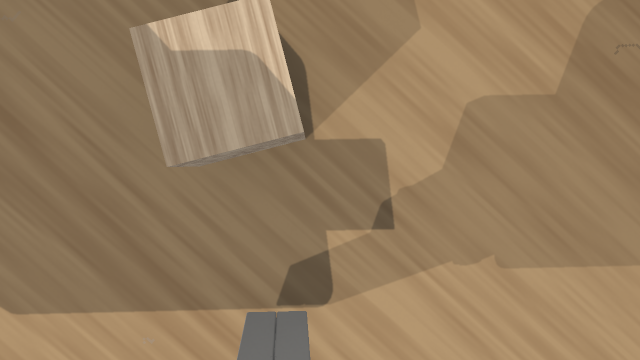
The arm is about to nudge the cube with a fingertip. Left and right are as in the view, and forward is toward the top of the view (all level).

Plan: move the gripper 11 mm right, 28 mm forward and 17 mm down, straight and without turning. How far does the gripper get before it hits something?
About 15 mm

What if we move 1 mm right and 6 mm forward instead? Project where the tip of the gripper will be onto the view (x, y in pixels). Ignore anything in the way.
(280, 301)
